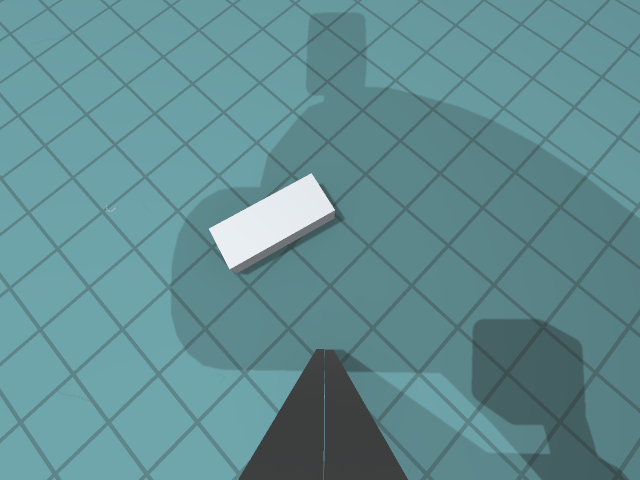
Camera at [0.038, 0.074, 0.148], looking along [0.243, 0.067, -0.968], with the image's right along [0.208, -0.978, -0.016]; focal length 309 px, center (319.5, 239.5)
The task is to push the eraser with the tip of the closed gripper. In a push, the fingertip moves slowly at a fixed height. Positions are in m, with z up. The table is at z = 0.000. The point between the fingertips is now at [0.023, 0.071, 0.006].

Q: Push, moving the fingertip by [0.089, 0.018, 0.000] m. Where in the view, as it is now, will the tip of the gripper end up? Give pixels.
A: [326, 165]

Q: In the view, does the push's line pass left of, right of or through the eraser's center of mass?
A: Right of it

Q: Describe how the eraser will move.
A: It slides, and turns counterclockwise by about 30° (seen from above).

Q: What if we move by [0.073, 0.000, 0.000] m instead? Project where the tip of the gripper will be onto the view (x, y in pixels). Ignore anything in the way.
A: [355, 201]
